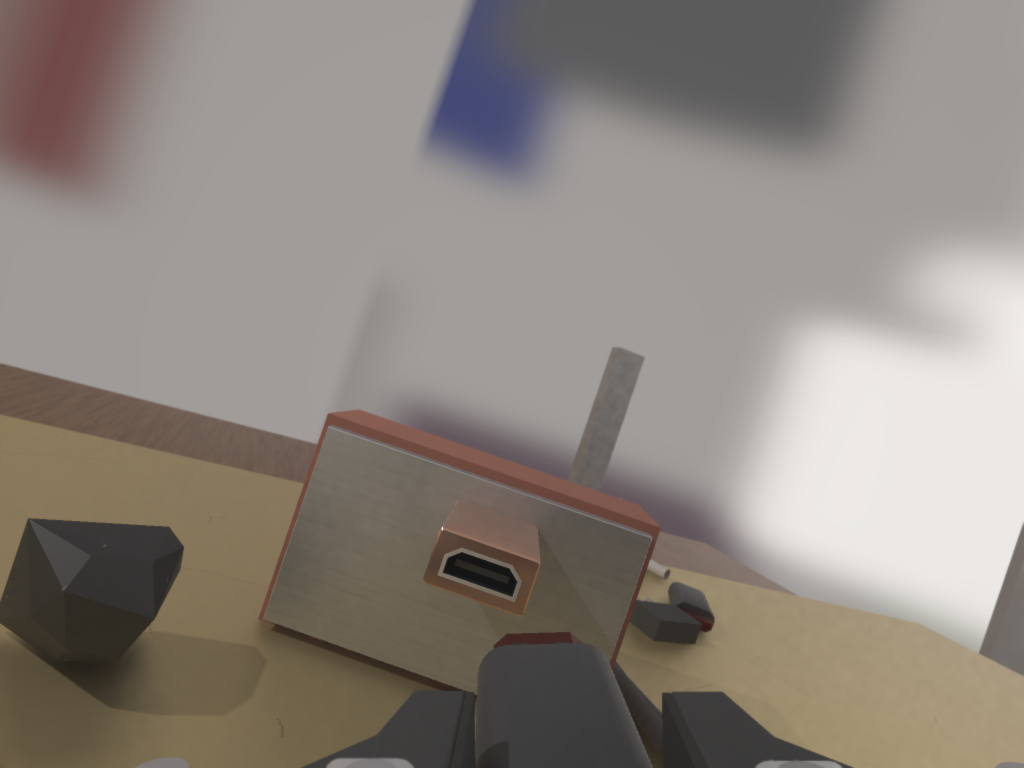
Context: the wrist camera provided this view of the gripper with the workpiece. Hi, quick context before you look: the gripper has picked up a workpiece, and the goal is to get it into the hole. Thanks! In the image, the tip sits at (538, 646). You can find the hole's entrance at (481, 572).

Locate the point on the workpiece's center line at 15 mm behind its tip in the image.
(548, 701)
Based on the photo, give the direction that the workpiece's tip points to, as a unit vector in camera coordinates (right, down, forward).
[-0.04, -0.02, 1.00]
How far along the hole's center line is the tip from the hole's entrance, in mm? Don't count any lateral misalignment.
24.3 mm
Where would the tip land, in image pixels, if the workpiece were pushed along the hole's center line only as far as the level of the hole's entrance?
(535, 591)
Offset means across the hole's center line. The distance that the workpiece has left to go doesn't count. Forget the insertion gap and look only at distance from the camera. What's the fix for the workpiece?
Move it toward the camera.
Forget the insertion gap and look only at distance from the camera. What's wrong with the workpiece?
Too far from the camera.
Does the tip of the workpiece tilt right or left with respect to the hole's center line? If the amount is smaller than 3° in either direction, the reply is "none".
left
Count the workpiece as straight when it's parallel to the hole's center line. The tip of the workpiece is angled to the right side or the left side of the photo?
It is angled to the left side.
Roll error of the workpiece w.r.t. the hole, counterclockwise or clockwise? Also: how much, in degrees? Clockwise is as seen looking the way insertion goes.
19° counterclockwise
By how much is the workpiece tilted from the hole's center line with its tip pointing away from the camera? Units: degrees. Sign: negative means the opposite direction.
-1
